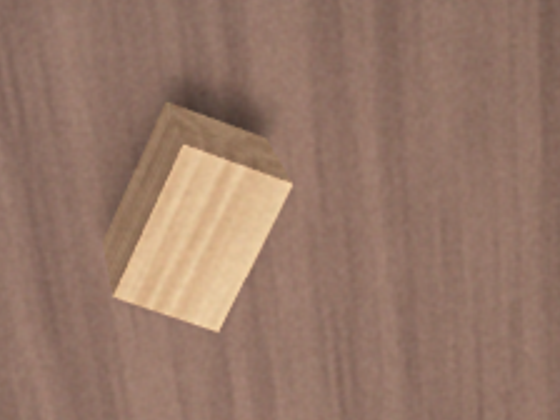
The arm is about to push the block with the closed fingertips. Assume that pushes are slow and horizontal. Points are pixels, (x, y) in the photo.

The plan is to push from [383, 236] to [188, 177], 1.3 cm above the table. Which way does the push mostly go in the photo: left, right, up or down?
left

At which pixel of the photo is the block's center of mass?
[191, 215]

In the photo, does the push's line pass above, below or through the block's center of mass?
Above it

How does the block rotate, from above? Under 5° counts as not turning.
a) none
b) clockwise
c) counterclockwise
c
